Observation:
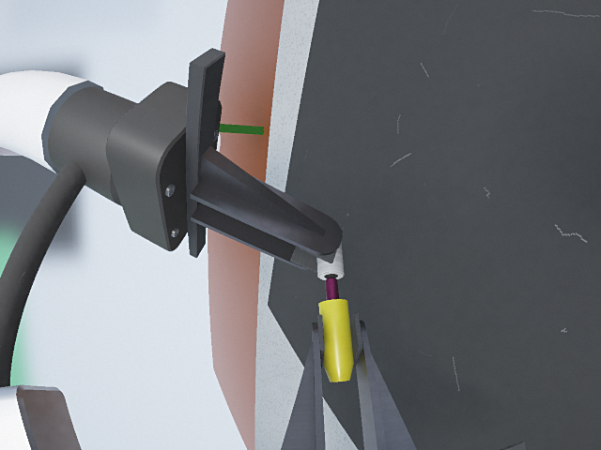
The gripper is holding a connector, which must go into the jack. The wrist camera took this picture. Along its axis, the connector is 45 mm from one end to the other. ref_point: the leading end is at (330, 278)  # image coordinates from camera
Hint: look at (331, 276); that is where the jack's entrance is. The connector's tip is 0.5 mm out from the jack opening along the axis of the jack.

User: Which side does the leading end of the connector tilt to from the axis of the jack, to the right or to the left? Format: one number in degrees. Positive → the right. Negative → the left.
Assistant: -2

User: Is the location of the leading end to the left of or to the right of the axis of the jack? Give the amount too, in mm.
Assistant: 0 mm

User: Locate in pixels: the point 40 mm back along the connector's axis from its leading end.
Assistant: (339, 369)

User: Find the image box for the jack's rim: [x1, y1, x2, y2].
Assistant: [324, 273, 338, 278]

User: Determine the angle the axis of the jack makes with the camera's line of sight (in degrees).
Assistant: 69 degrees

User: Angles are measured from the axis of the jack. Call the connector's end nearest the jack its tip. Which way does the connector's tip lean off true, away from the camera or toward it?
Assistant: Toward

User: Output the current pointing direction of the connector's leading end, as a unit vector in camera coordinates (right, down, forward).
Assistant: [-0.06, -0.89, 0.46]

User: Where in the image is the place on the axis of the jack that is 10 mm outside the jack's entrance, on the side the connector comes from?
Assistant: (332, 298)

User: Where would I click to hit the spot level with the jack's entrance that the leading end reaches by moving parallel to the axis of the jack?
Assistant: (330, 277)
